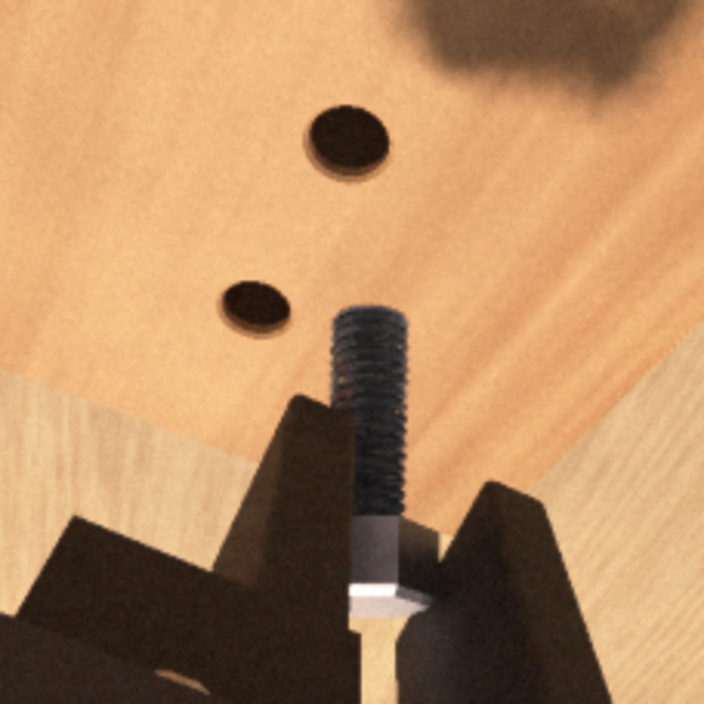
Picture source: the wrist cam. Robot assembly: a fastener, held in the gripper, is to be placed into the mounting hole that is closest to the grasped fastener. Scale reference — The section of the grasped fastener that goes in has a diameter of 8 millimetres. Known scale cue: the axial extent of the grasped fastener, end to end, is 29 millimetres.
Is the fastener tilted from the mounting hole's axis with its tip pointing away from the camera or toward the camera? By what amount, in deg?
21° toward
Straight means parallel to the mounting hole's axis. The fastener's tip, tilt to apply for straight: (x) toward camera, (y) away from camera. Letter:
y
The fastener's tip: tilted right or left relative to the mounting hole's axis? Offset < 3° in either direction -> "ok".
Left
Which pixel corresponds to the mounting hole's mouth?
(348, 144)
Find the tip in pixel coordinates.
(370, 319)
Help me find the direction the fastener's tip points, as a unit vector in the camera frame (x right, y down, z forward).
[0.03, -0.96, 0.26]
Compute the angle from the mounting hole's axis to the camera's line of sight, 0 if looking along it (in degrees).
36
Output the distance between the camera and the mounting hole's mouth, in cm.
13.9 cm
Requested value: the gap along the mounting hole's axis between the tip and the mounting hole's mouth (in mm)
28
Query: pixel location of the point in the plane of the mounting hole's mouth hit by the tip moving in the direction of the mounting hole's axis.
(395, 151)
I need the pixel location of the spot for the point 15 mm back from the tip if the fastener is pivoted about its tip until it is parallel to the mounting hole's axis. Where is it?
(353, 431)
